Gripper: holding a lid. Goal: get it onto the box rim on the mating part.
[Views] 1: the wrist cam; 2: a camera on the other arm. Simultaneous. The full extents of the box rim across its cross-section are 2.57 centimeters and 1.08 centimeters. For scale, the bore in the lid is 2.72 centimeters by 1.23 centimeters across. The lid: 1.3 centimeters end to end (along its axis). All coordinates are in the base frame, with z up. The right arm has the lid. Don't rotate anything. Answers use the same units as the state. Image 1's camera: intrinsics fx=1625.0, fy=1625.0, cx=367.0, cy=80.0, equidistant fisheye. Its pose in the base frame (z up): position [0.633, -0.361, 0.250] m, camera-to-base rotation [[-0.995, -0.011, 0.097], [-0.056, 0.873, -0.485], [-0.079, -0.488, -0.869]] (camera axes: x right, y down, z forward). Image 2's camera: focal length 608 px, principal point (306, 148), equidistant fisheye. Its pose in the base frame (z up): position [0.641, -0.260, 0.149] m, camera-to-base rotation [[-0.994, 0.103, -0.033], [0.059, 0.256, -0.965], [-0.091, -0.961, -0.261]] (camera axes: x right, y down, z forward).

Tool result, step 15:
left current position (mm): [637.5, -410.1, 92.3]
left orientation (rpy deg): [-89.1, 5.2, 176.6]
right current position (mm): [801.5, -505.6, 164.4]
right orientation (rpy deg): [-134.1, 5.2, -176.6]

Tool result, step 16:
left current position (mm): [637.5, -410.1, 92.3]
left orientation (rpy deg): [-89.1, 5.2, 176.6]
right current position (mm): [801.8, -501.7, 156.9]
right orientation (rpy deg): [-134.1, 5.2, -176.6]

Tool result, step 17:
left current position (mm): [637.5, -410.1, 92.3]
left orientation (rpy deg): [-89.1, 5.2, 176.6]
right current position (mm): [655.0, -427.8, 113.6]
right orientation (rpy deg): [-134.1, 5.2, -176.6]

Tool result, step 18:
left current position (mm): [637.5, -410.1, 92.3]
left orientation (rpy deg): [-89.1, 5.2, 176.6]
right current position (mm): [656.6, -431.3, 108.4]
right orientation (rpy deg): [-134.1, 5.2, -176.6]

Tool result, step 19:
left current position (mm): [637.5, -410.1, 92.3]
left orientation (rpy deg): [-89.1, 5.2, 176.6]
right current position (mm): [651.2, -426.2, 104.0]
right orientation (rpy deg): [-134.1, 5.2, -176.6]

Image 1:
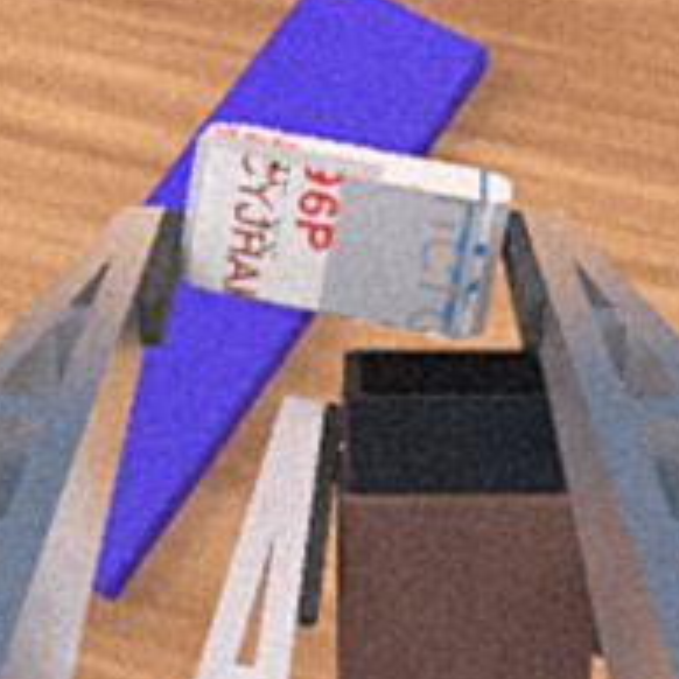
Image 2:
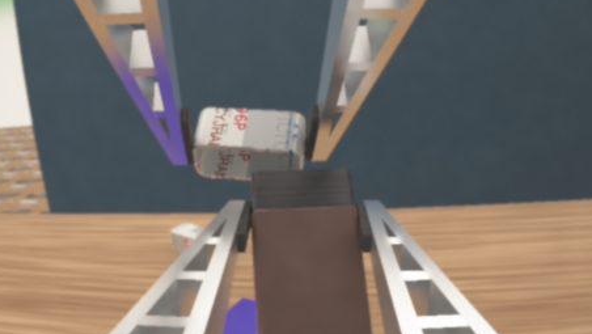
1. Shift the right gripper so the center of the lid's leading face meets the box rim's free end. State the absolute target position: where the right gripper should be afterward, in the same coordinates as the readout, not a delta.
[637.3, -419.6, 100.5]
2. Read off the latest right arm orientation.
[-134.1, 5.2, -176.6]
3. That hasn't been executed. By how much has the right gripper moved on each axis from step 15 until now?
[-150.3, 79.4, -60.4]
